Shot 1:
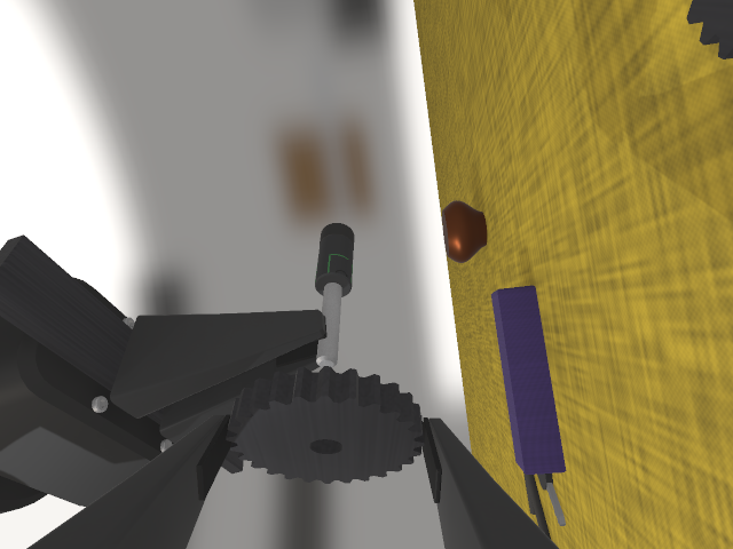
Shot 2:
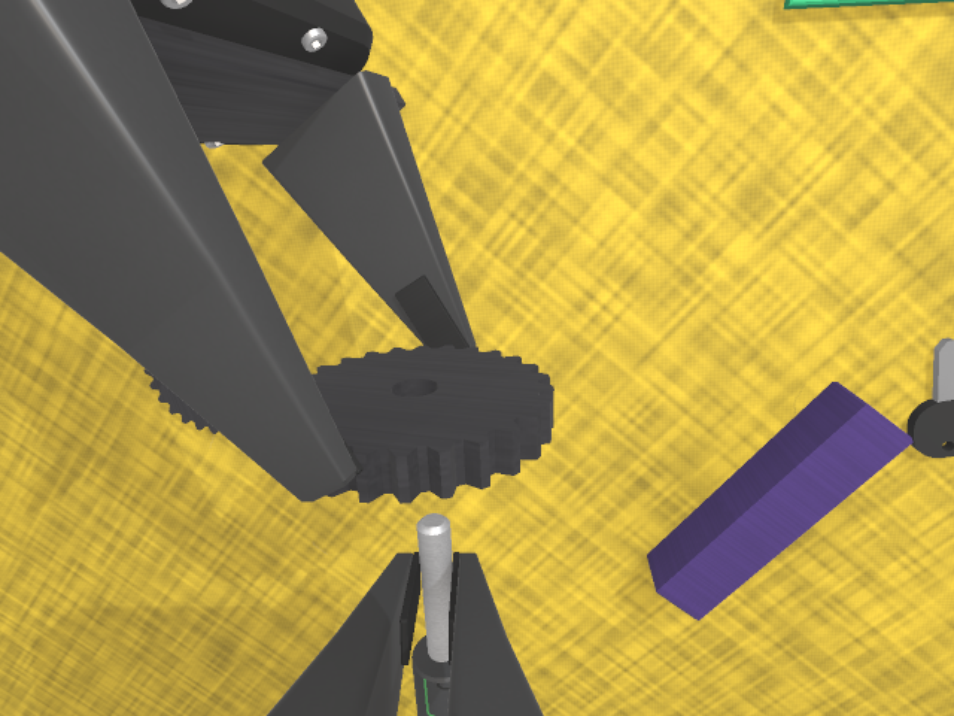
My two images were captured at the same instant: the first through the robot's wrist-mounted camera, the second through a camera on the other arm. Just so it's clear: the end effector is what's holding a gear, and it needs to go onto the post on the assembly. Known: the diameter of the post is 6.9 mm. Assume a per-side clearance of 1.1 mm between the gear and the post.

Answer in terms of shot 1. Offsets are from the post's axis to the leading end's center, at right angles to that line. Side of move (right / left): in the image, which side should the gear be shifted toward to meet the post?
Left
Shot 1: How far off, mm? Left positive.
-1.8 mm
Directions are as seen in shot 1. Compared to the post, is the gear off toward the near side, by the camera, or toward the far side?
Toward the near side, 2.8 mm.
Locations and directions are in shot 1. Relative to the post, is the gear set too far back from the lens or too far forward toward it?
Too far forward toward the lens, 2.8 mm.
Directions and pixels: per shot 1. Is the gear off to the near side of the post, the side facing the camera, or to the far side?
near
